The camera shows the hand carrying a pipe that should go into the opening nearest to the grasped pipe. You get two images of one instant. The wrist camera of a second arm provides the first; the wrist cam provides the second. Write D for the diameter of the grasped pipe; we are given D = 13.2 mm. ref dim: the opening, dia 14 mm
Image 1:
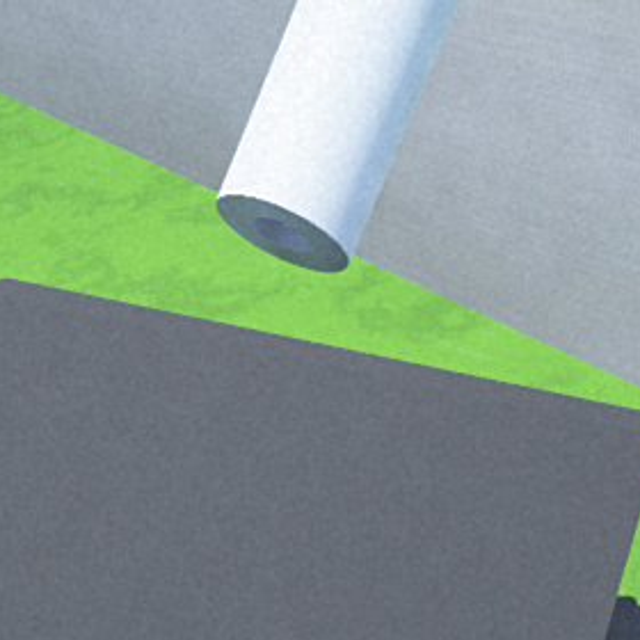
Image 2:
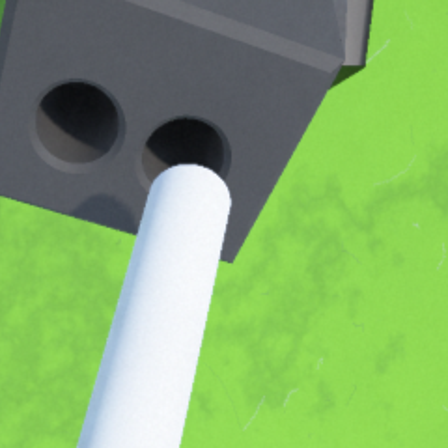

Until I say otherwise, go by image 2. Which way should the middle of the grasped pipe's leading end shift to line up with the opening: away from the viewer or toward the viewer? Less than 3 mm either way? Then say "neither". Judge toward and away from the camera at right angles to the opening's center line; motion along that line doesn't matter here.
neither
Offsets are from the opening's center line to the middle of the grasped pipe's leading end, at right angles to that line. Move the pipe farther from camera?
Yes
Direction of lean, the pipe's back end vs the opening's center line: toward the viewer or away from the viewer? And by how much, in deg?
away, 1.4 degrees
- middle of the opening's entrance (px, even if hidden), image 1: x=257, y=376
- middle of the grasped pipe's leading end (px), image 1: x=282, y=235
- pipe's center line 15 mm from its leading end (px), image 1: x=347, y=77
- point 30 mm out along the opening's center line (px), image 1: x=336, y=42
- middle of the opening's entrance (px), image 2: x=182, y=162
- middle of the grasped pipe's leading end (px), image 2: x=189, y=201
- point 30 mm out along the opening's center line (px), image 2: x=184, y=281
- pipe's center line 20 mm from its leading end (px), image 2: x=167, y=288
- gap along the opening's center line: 12 mm
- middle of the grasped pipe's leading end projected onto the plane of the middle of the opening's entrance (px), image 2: x=188, y=155
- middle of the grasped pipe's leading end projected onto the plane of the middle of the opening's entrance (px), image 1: x=250, y=372
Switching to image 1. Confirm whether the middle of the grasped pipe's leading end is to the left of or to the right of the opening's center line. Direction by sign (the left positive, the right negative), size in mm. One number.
+1
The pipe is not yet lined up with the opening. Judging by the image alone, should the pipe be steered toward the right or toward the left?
Toward the right
